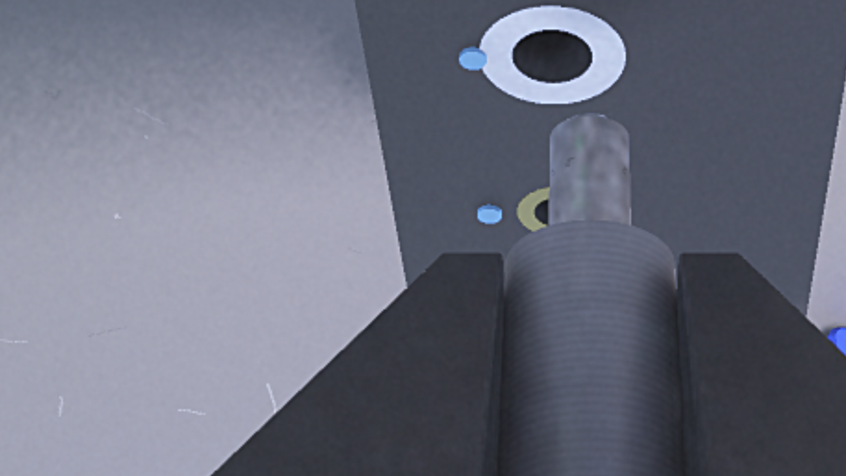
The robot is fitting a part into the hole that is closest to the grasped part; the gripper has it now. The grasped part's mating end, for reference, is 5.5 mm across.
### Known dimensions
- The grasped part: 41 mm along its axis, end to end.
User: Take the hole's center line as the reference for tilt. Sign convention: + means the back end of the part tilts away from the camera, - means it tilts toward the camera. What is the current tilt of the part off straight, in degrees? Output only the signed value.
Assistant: +3
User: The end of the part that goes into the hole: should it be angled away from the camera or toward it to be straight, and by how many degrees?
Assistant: Away from the camera, 3°
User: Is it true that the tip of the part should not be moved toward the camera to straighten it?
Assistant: Yes
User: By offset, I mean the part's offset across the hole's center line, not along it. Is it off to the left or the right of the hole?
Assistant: right
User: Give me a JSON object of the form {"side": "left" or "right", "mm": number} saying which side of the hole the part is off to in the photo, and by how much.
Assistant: {"side": "right", "mm": 3}
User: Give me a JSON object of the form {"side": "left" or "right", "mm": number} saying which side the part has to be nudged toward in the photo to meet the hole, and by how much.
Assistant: {"side": "left", "mm": 3}
